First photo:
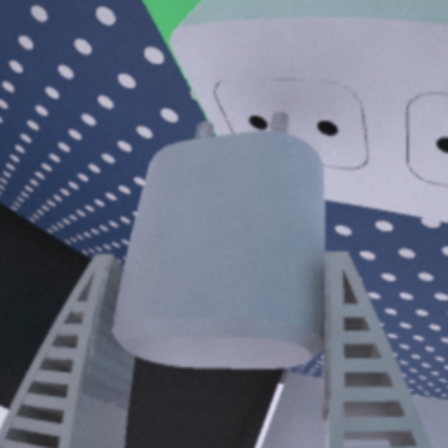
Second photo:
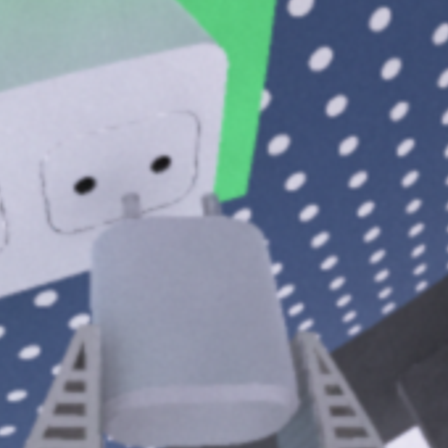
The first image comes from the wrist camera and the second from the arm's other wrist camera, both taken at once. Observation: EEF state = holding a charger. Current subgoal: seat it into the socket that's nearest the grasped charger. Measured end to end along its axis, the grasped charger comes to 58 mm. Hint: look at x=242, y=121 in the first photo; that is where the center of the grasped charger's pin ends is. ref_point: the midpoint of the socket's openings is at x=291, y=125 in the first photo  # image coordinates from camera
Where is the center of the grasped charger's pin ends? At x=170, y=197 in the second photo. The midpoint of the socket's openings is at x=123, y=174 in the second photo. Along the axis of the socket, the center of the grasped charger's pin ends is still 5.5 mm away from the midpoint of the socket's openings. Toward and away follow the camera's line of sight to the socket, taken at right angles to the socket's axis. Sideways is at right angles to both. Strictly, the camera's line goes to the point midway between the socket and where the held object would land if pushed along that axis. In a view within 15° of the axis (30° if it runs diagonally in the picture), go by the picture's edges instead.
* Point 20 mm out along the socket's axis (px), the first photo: x=263, y=185
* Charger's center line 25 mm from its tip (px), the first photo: x=231, y=202
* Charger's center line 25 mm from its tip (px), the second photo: x=182, y=282
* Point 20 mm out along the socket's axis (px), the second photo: x=157, y=236
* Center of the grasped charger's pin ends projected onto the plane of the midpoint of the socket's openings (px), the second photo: x=161, y=181
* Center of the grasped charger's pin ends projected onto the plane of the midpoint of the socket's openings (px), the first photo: x=250, y=106
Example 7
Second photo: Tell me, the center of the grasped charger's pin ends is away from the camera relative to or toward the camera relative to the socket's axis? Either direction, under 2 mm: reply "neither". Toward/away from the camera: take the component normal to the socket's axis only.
Away
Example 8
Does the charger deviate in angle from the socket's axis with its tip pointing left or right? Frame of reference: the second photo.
Right
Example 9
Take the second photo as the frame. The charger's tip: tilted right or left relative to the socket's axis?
Right
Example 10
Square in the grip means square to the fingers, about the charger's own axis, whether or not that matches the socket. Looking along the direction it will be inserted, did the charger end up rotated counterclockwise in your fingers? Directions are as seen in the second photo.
Yes
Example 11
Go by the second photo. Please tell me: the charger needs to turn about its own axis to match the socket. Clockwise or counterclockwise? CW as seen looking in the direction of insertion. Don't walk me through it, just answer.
Counterclockwise
